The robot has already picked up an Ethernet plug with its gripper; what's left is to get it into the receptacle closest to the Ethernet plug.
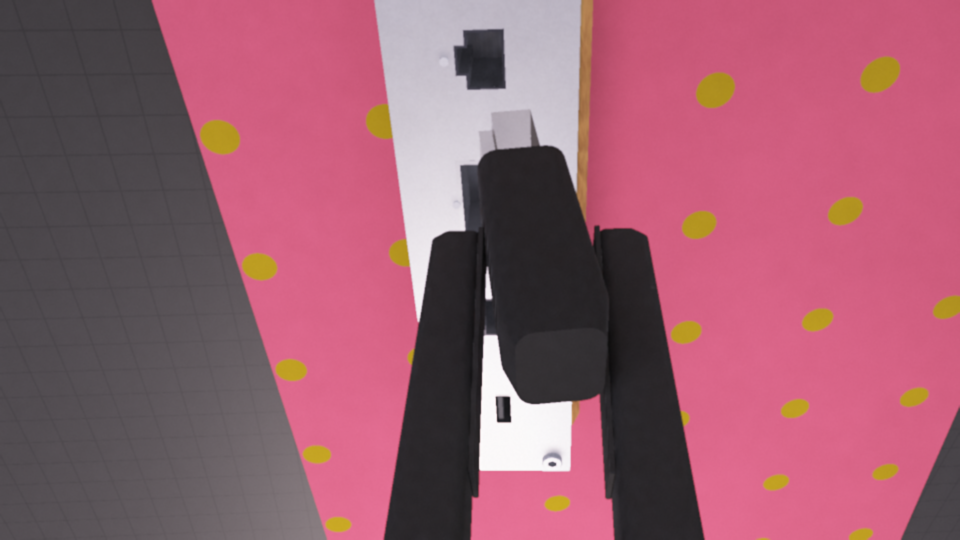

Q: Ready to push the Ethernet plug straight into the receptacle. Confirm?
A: No. Swing the Ethernet plug's back end 7° to the left, pivoting on its tip. Shift the Ethernet plug 6.1 mm to the left and 3.7 mm further from the camera. Then guide it straight in.

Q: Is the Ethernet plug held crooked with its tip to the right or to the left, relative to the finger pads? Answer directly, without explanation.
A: left
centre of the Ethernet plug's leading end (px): (511,140)
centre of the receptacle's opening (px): (484,60)
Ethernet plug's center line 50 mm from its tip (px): (555,342)
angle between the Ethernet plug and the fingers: 17°
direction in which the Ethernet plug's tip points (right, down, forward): [-0.07, -0.62, 0.78]

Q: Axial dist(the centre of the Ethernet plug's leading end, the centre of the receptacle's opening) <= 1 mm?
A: no
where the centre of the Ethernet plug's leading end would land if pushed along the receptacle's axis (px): (515,45)
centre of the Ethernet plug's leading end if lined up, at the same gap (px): (474,156)
